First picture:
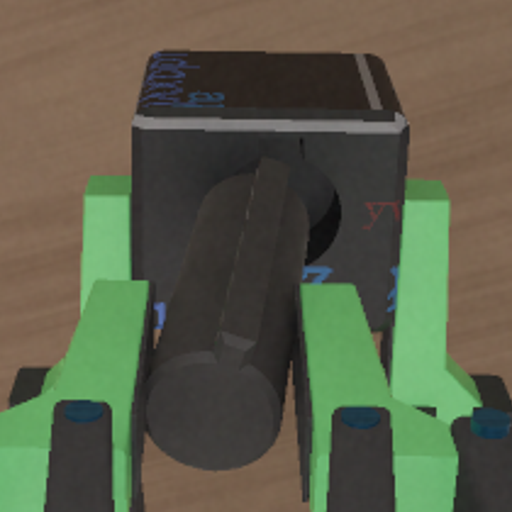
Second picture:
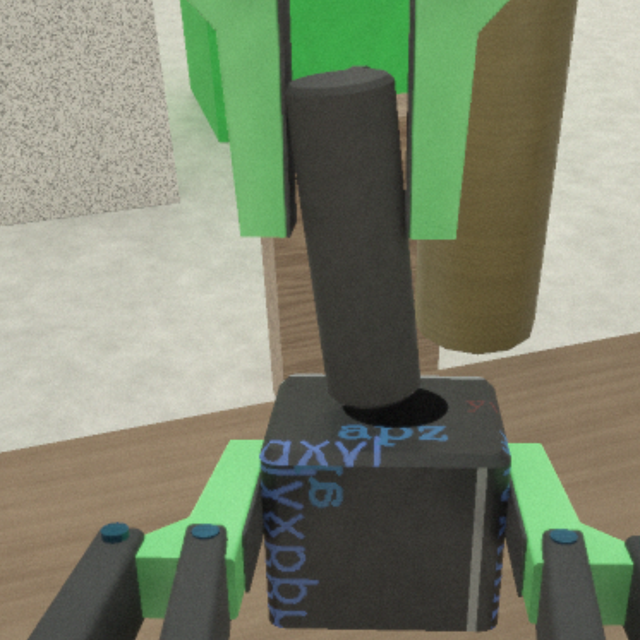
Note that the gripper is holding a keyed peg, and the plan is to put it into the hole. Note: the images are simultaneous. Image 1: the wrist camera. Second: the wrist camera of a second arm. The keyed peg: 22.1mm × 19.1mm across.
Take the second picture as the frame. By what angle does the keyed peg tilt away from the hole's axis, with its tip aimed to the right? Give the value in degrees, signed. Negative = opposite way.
6
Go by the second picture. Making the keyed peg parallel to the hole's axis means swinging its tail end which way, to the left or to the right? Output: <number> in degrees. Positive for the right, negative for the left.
6
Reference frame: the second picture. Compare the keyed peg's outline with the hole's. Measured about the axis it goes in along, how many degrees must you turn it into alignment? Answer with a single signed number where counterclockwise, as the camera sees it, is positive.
+16 degrees
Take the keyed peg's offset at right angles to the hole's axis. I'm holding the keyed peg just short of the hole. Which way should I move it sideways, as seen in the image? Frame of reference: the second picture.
Right.
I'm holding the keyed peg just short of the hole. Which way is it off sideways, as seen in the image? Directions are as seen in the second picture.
Left.
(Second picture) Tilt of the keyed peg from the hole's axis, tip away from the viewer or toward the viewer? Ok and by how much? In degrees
Away, 4°
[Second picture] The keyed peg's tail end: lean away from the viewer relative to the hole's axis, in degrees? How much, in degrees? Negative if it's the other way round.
-4
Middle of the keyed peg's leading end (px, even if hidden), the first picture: (253, 222)
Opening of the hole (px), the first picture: (278, 215)
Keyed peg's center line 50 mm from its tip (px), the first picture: (218, 379)
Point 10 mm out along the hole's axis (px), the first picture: (280, 237)
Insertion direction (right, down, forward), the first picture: [0.02, -0.43, 0.90]
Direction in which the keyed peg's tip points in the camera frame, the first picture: [0.13, -0.49, 0.86]
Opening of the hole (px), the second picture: (395, 405)
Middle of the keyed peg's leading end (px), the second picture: (374, 388)
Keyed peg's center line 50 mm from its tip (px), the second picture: (344, 134)
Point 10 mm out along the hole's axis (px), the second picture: (396, 359)
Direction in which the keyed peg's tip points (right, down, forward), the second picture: [0.10, 0.84, 0.53]
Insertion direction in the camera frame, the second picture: [-0.01, 0.88, 0.47]
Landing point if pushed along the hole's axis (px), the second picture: (374, 405)
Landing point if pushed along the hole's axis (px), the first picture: (253, 214)
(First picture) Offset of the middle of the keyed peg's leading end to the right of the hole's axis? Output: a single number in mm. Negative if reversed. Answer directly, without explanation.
-4.3
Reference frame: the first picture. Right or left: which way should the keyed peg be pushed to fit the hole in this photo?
It should be pushed to the right.
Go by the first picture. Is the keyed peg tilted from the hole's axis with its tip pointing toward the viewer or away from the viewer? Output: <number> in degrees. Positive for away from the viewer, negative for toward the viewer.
-4
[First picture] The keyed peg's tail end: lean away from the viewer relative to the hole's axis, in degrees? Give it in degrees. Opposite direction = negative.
4
